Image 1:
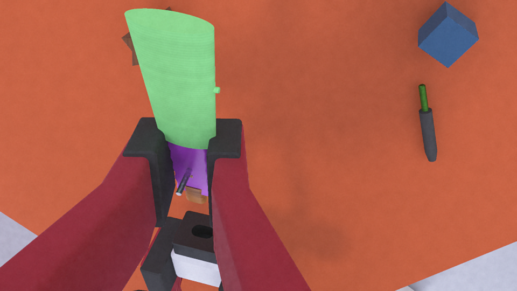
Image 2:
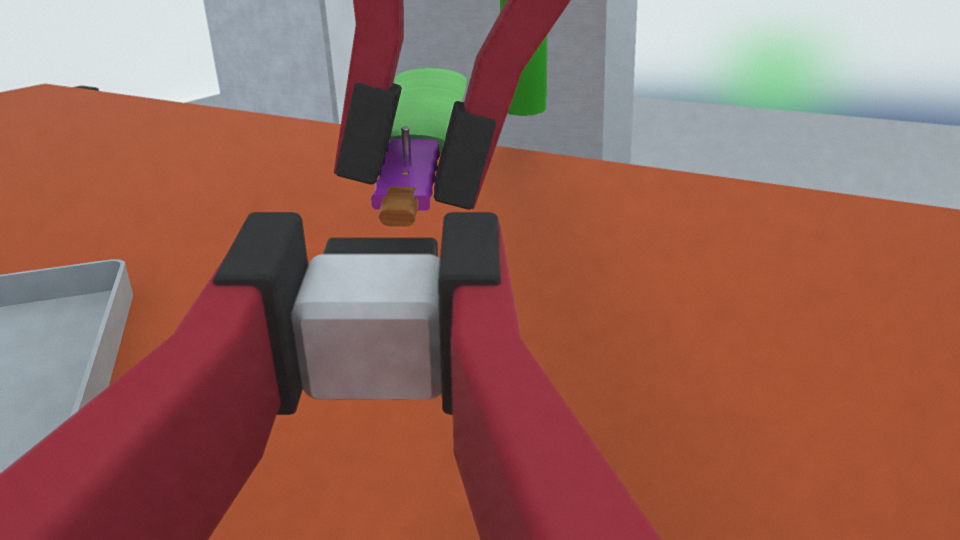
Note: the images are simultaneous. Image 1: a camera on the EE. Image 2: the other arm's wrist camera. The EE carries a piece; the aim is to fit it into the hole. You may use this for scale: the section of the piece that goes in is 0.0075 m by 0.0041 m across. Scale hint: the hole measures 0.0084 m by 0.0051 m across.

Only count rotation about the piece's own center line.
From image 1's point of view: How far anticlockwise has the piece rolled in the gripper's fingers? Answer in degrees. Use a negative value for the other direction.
-15
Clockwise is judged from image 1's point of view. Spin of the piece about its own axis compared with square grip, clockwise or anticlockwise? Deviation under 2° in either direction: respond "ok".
clockwise
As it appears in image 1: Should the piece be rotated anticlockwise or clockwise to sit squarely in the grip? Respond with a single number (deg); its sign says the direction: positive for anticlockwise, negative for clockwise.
+15
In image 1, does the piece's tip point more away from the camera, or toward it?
away
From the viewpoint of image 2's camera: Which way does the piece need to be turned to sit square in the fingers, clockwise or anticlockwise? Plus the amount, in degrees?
clockwise, 15°
